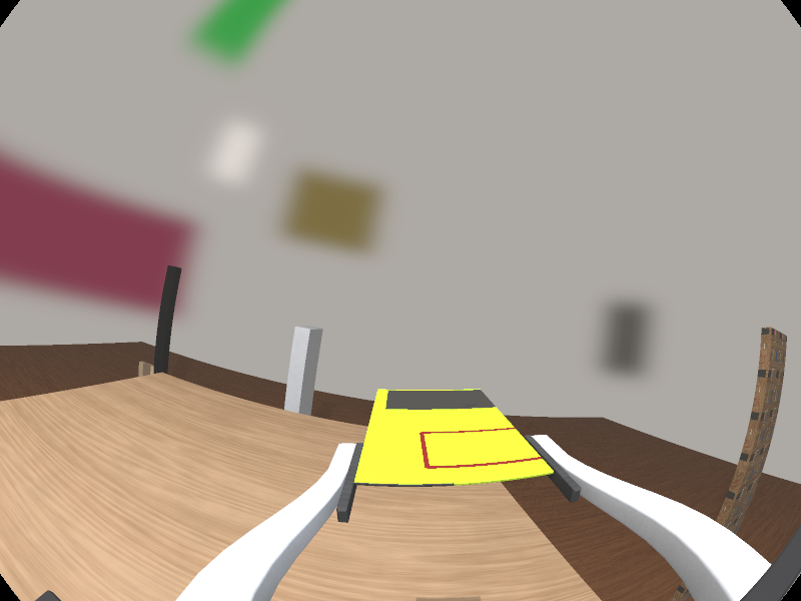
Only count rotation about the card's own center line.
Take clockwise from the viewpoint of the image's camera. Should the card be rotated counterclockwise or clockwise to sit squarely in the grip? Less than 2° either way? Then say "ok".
ok
